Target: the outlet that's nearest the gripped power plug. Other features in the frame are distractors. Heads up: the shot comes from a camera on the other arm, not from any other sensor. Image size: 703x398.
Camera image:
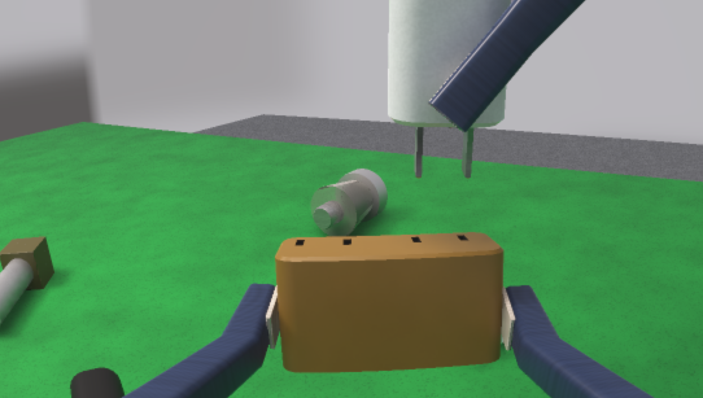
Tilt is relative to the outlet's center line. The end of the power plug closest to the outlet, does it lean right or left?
It leans left.

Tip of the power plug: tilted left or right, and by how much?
Left by 3°

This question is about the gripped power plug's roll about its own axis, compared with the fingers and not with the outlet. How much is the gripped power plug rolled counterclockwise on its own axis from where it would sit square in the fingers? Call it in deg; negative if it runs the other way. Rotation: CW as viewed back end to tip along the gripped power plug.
3

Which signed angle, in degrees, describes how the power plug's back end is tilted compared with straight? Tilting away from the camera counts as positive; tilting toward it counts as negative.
-13°
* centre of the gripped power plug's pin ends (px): [442, 174]
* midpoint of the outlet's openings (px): [439, 238]
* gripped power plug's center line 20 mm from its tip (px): [445, 99]
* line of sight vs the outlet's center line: 77 deg
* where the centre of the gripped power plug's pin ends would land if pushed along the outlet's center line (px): [442, 241]
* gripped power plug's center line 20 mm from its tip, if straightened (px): [441, 97]
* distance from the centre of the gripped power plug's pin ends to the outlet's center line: 3.1 mm
